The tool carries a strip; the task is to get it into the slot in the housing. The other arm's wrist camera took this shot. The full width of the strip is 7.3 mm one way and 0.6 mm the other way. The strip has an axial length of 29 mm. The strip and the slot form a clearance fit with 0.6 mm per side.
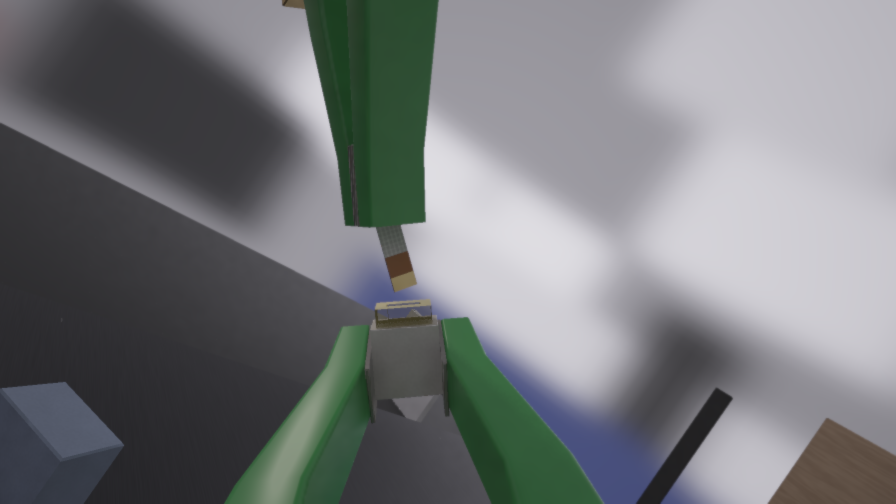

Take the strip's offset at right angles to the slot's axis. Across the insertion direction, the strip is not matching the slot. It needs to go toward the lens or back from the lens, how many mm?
Toward the lens, 7.3 mm.
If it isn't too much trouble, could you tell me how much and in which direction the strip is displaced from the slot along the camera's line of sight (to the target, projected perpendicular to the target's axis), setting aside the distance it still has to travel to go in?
7.3 mm away from the camera
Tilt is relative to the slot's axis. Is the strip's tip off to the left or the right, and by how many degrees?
The right, 11°
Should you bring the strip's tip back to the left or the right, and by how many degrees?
The left, 11°
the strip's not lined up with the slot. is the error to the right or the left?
to the right
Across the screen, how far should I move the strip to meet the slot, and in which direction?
1.0 mm to the left
